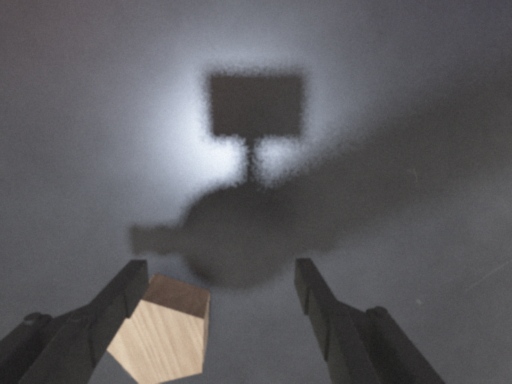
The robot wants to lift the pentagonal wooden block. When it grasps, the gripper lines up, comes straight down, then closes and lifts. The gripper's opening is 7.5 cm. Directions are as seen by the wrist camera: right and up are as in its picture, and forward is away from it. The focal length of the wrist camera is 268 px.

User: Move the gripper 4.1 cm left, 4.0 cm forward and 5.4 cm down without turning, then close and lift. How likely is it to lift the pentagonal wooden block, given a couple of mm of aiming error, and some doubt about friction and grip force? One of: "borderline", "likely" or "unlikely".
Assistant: likely
